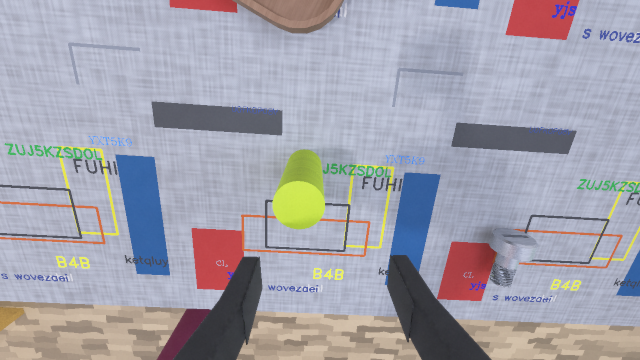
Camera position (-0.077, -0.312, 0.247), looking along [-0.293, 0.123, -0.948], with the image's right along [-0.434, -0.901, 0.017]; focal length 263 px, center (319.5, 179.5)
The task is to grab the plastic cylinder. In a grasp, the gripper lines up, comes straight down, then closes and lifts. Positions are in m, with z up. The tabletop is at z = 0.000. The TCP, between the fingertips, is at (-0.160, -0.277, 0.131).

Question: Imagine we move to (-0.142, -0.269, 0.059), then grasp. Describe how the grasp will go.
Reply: It's held firmly, and lifts cleanly.

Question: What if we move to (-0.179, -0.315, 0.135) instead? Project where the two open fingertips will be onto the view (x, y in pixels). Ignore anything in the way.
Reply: (343, 277) and (472, 276)

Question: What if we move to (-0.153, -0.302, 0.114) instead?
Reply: (298, 227) and (416, 226)

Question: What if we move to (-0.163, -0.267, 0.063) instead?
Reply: (268, 223) and (354, 222)

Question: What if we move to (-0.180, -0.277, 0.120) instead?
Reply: (281, 285) and (395, 284)
